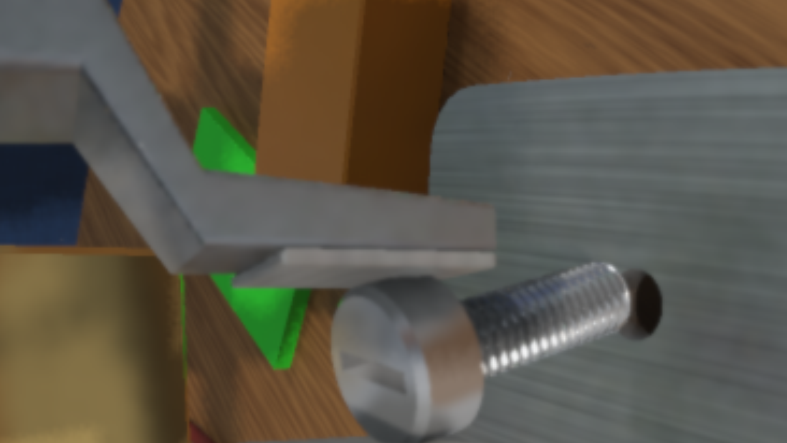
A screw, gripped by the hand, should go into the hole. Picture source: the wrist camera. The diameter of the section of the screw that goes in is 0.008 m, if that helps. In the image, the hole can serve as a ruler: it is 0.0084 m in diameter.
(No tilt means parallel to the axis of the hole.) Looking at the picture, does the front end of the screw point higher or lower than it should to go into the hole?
higher

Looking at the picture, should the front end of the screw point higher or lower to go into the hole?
lower

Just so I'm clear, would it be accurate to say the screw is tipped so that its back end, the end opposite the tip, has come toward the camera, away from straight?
No

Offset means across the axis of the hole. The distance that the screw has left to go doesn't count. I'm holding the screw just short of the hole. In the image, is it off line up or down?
up

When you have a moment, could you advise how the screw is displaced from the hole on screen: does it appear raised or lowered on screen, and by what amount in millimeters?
Raised, 1.0 mm

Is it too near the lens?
Yes

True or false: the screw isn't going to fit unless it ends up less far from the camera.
False

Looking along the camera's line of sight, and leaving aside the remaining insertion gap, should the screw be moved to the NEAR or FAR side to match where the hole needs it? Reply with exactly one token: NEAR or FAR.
FAR
